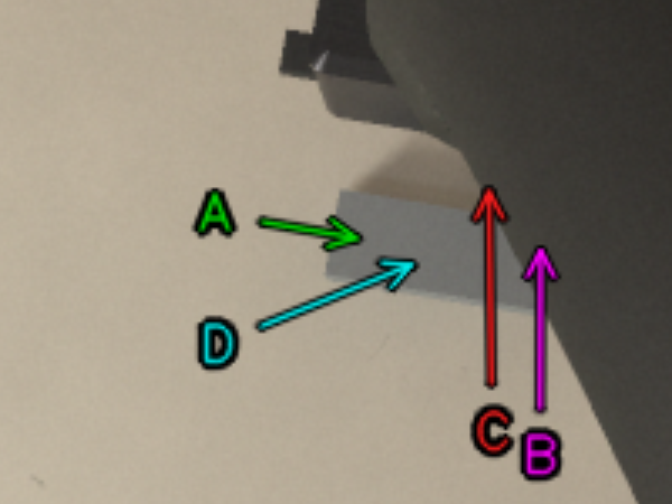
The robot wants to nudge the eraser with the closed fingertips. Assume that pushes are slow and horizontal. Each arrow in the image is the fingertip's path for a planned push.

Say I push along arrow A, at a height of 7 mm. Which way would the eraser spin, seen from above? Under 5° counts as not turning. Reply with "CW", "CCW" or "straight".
straight
